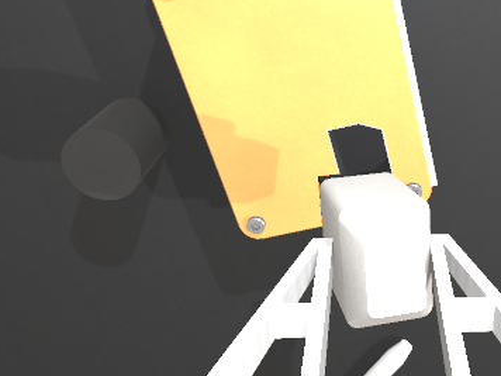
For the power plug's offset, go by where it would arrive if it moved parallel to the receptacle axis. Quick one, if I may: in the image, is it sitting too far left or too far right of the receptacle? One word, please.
left
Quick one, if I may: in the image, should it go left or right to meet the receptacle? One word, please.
right
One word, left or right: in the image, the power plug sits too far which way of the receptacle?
left
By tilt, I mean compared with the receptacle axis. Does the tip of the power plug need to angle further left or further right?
Further right
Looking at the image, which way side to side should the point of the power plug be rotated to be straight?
Right
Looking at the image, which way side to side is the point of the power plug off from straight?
Left
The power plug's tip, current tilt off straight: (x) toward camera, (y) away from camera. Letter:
y
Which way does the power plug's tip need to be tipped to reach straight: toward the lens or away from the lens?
Toward the lens, by 12°.
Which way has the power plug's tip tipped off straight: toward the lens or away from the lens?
Away from the lens, by 12°.
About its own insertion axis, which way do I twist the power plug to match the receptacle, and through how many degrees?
Counterclockwise, through 11 degrees.
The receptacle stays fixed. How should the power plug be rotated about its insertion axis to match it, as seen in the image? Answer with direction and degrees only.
counterclockwise 11 degrees
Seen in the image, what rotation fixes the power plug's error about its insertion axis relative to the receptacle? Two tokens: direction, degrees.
anticlockwise 11
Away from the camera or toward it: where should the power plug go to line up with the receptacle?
Toward it
